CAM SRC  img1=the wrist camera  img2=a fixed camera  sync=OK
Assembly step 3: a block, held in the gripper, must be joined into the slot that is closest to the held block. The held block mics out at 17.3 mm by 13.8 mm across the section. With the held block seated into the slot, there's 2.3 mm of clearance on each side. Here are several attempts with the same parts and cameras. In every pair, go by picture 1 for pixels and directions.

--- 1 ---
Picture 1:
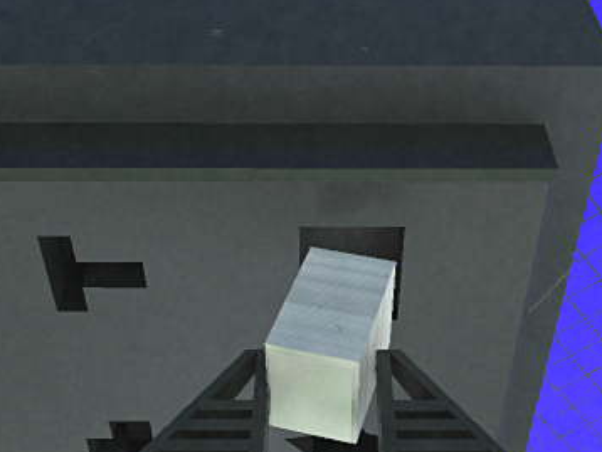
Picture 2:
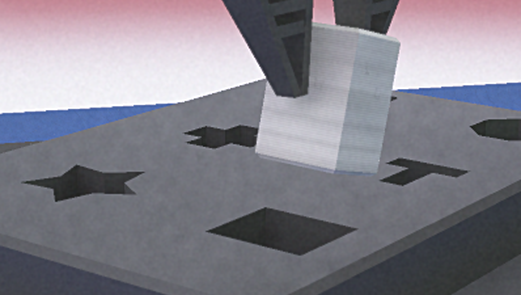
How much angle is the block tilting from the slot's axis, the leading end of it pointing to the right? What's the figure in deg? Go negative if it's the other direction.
16
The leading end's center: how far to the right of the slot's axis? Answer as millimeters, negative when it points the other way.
0.3
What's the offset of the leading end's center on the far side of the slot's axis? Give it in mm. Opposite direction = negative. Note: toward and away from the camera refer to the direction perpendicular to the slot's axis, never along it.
-7.4

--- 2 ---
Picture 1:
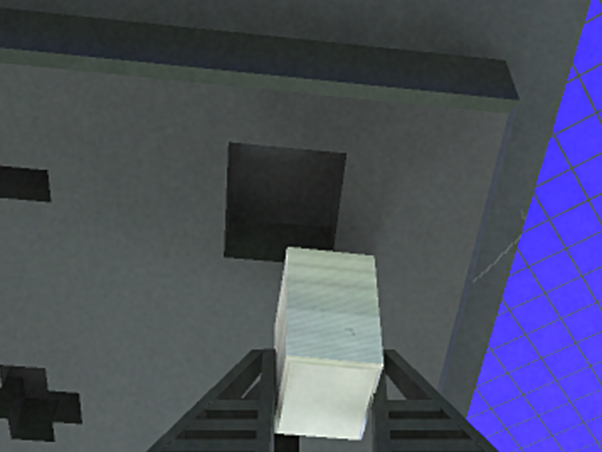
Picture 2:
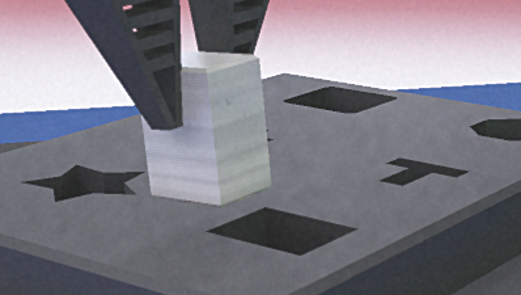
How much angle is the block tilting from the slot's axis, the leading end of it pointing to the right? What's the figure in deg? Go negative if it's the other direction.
-1
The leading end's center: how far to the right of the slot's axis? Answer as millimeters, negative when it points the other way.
7.0
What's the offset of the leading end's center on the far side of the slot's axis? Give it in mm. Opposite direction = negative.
10.8

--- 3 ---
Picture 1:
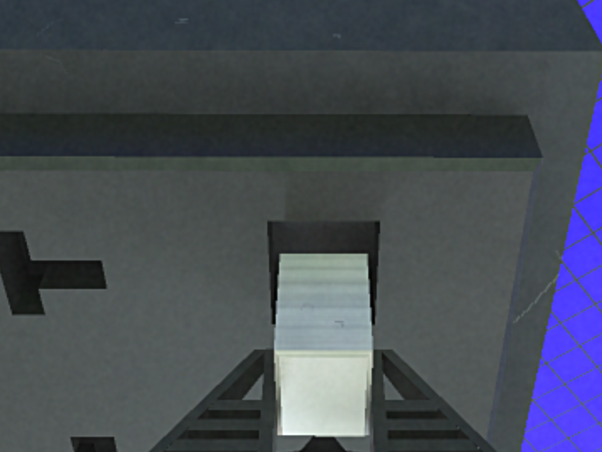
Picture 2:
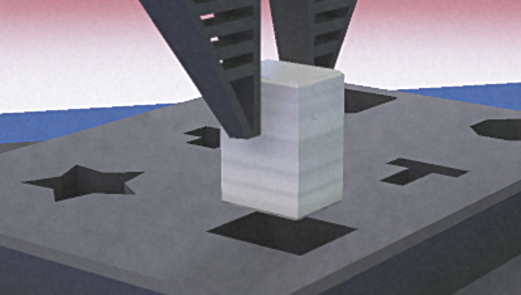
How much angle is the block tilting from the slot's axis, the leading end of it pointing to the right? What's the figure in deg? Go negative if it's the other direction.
0
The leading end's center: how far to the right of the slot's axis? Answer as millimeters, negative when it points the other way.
0.0
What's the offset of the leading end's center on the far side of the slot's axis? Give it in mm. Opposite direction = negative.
0.0
